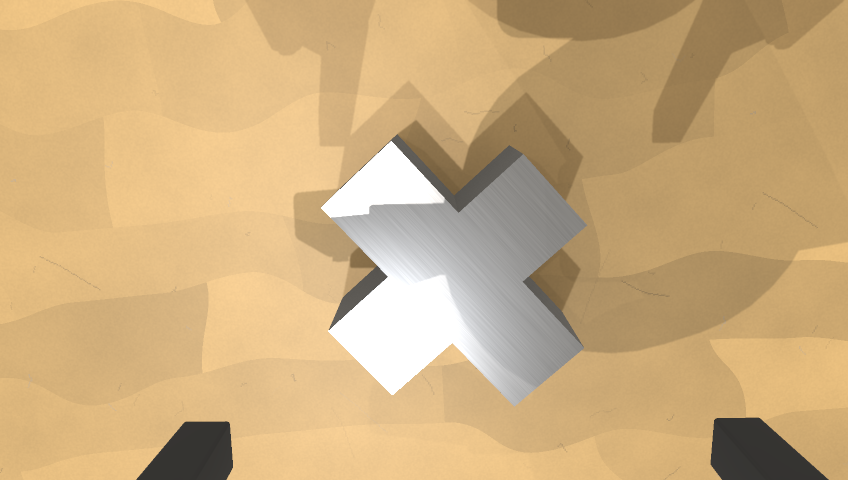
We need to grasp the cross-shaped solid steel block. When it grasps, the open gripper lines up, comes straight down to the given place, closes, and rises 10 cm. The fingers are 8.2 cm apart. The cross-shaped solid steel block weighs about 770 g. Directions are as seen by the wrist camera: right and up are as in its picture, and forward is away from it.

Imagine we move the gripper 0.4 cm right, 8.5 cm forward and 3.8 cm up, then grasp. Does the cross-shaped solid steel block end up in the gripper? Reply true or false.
true

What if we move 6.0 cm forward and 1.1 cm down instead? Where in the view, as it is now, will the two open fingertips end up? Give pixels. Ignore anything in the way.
(297, 417) and (613, 415)

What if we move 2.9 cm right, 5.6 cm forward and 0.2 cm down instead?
(406, 387) and (730, 385)
